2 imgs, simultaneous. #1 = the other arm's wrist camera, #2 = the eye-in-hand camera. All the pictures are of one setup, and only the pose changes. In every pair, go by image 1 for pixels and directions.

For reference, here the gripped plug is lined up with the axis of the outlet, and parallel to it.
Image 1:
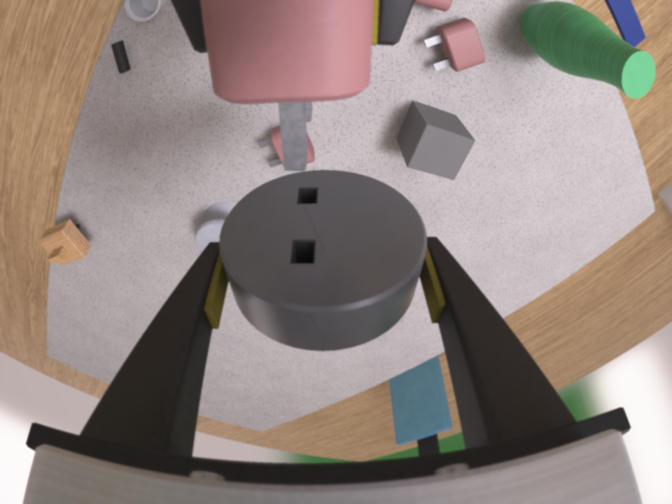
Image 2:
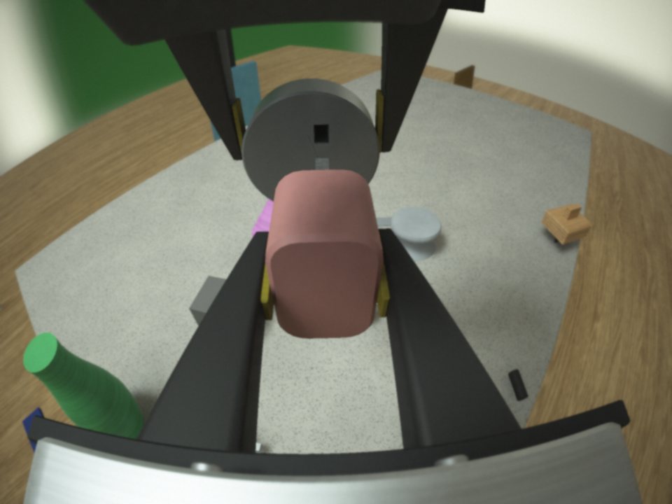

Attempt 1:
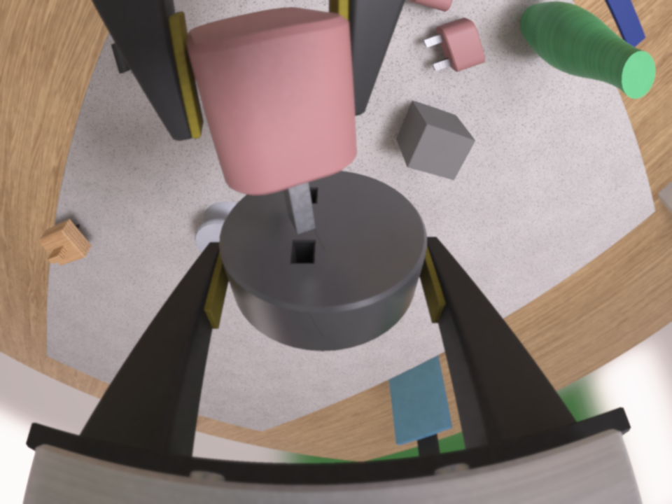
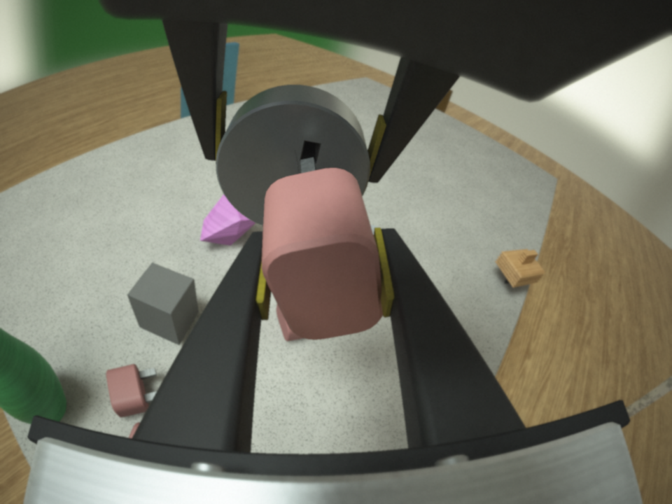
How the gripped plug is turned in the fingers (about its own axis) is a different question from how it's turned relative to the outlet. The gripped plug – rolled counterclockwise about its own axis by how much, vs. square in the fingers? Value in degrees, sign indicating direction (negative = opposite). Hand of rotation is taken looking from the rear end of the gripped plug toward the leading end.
+9
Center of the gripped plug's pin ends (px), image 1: (287, 198)
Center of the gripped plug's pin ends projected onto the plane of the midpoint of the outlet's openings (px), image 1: (289, 220)
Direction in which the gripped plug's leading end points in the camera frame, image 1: [0.09, 0.71, 0.70]

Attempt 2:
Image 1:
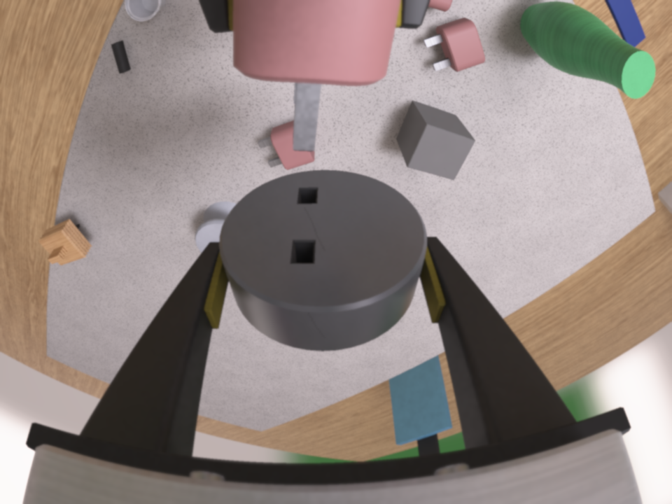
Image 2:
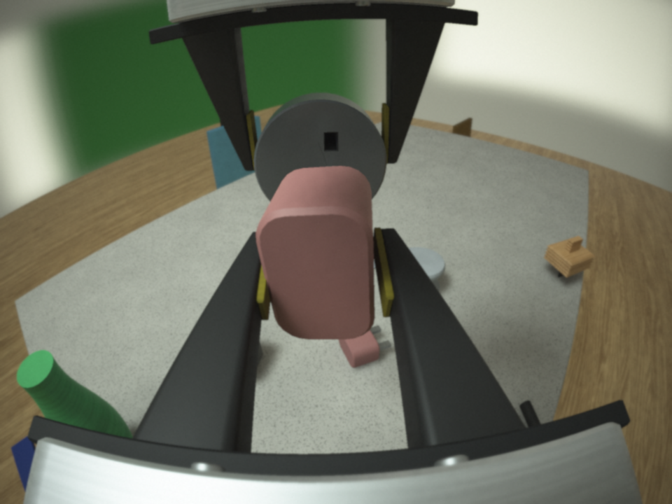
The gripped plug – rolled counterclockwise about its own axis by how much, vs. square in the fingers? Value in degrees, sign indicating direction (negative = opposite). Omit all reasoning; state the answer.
+4
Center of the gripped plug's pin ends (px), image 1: (302, 119)
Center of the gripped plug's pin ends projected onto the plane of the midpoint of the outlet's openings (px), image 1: (307, 213)
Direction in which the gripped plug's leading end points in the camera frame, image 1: [-0.11, 0.69, 0.72]

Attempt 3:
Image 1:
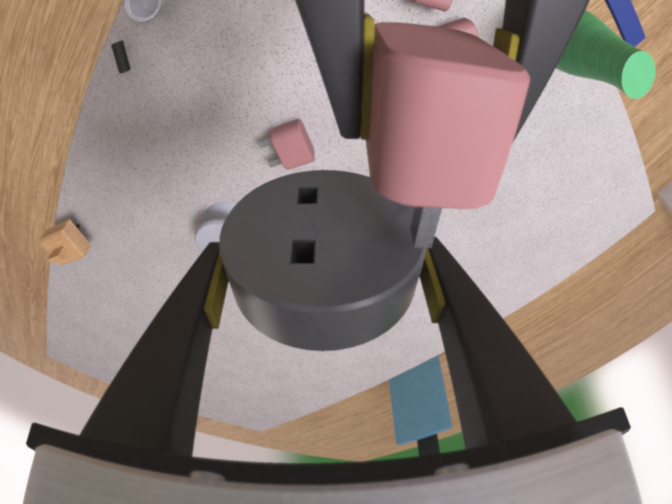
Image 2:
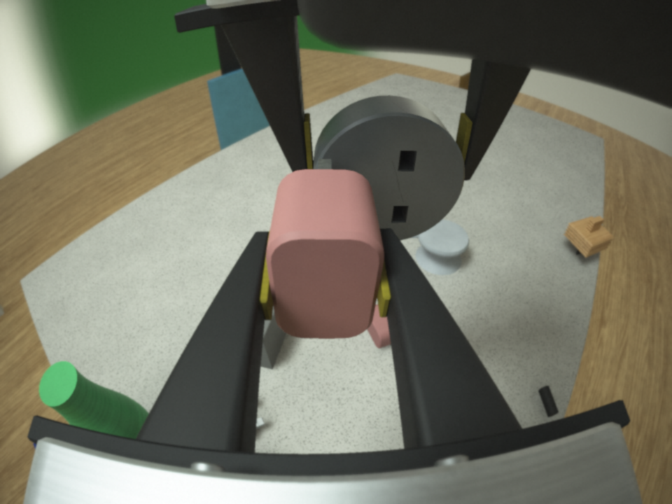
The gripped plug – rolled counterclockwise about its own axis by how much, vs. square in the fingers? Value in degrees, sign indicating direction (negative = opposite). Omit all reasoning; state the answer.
-2
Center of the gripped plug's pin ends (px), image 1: (413, 209)
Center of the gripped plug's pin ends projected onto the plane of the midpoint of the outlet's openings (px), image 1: (411, 220)
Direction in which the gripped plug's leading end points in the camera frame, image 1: [0.00, 0.70, 0.71]
